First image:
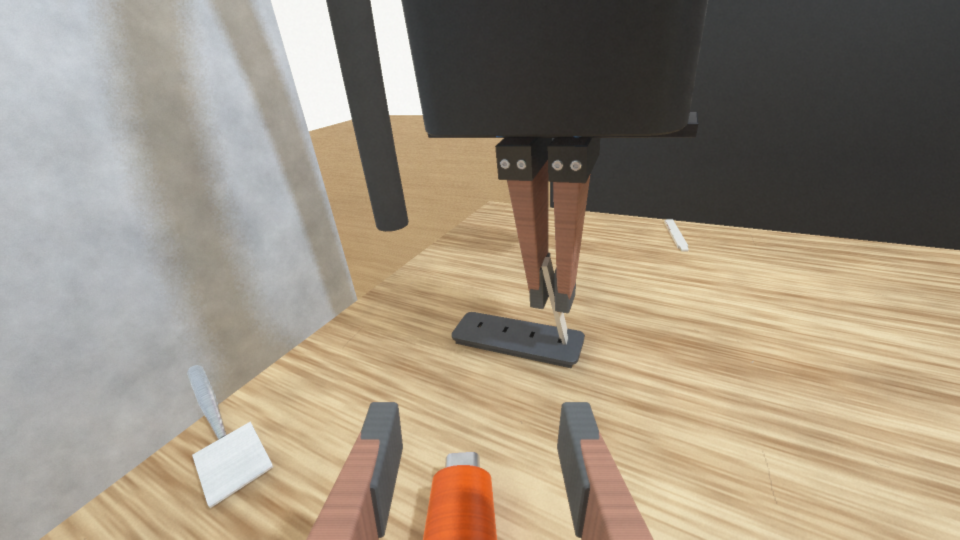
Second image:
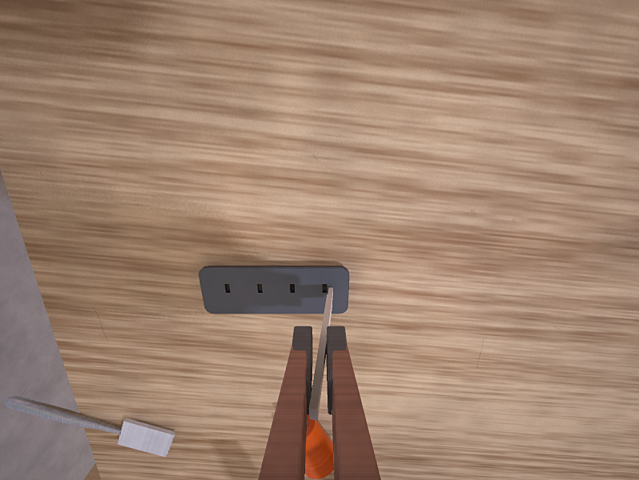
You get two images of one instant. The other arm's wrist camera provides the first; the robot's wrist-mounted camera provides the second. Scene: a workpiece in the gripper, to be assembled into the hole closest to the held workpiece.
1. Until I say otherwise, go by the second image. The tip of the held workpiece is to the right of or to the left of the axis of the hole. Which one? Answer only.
right
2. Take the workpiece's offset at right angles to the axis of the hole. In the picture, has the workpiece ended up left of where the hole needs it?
No
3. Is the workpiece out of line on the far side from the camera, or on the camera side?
On the far side from the camera, 1.7 mm.
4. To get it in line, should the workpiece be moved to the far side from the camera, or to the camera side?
To the camera side, 1.7 mm.
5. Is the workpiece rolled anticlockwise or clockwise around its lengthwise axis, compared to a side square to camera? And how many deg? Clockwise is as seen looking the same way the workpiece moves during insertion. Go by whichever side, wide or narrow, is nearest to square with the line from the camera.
6° anticlockwise
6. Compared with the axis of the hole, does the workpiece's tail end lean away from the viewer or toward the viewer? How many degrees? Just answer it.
11° away
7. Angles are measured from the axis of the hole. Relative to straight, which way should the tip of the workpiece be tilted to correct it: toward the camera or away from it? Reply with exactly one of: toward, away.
away
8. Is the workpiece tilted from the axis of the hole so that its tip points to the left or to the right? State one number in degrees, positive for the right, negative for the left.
8
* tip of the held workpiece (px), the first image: (565, 341)
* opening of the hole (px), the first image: (560, 339)
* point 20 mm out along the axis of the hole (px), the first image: (560, 315)
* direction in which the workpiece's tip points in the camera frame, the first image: [0.28, 0.76, 0.58]
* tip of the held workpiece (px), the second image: (330, 291)
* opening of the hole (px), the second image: (324, 288)
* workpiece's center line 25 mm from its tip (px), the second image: (326, 324)
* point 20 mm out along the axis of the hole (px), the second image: (325, 308)
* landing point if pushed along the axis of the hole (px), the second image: (330, 290)
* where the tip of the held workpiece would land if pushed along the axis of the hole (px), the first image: (565, 342)
